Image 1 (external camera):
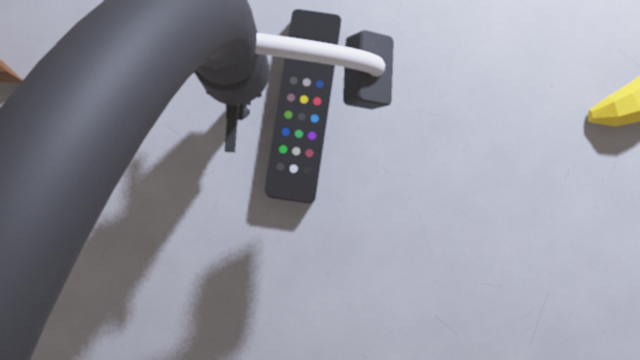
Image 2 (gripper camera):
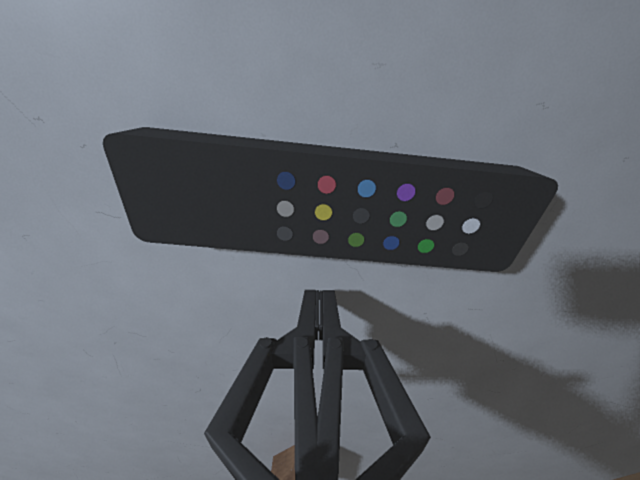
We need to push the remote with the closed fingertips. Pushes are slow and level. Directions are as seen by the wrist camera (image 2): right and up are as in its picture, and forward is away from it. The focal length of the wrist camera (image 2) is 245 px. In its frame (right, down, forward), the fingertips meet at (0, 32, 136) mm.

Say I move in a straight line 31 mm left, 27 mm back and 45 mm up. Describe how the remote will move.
It slides, and turns clockwise by about 15° (seen from above).

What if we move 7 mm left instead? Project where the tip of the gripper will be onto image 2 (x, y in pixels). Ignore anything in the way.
(307, 296)
